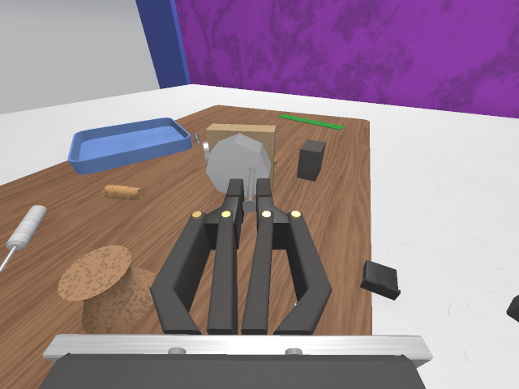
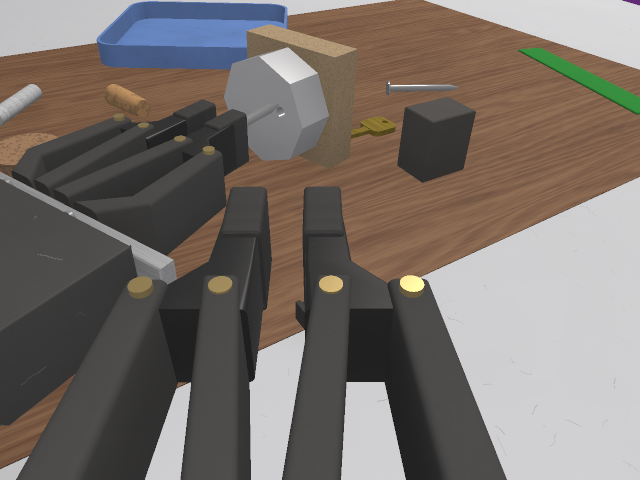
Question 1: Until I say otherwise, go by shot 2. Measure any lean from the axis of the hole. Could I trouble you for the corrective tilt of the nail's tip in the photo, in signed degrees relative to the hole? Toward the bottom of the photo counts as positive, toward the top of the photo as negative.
+4°

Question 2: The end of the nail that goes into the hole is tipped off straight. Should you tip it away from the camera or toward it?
toward

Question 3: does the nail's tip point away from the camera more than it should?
yes

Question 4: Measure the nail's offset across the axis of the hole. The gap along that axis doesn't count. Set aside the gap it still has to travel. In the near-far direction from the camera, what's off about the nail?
It's too near the camera.

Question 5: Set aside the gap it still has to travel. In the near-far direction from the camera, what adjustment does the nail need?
Move it farther from the camera.

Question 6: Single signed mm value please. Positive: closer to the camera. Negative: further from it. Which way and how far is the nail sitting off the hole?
4

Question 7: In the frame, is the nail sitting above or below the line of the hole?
Above
